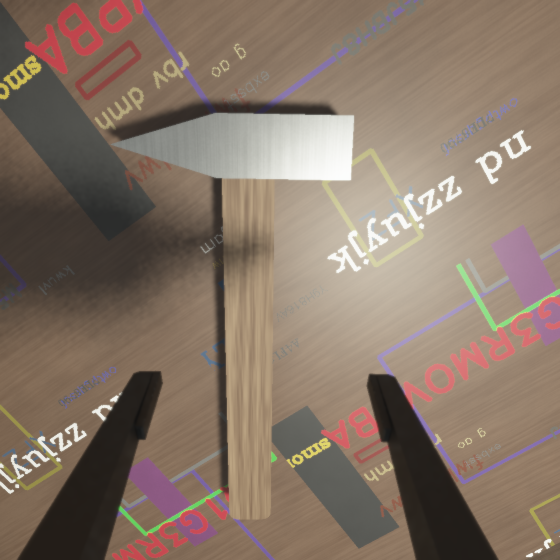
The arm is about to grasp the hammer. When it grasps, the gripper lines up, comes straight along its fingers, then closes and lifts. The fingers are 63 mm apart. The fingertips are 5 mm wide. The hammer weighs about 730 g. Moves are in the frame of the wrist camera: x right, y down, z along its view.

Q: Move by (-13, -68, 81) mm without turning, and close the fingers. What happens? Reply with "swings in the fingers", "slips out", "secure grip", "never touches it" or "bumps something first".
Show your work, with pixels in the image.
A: Open fingertips: (180, 203) and (307, 206)
Their height above the table: 32 mm
Way in: clear.
Between the pads: nothing. They close 9 mm short of it.
Answer: never touches it

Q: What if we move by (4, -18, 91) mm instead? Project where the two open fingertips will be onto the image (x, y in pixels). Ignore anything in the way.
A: (217, 302) and (338, 304)

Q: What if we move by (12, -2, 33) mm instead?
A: (217, 351) and (380, 354)

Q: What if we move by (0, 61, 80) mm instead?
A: (207, 463) and (334, 464)

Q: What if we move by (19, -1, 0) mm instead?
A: (224, 373) and (428, 376)

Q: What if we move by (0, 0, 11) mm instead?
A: (171, 368) and (360, 371)

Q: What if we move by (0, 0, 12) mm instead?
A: (172, 368) and (359, 370)

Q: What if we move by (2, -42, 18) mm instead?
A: (182, 244) and (362, 248)

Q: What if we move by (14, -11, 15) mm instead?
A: (216, 333) and (400, 336)
